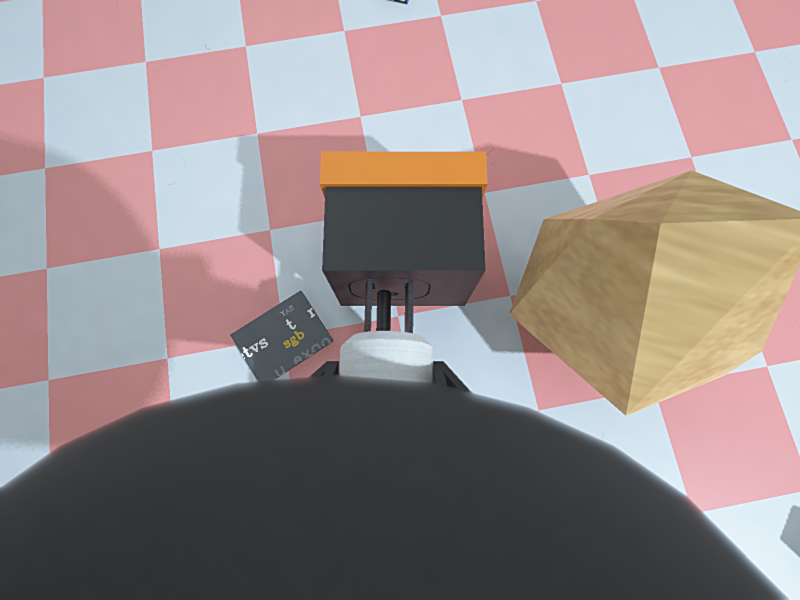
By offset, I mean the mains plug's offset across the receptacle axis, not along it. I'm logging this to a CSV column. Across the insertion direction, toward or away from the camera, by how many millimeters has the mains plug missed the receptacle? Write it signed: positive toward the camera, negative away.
9.1

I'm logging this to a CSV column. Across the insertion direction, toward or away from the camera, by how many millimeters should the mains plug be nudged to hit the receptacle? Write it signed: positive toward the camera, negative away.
-9.1

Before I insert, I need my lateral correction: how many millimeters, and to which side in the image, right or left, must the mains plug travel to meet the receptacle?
0.9 mm, right

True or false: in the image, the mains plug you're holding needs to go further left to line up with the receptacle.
False

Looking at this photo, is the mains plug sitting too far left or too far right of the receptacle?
It's sitting too far left.
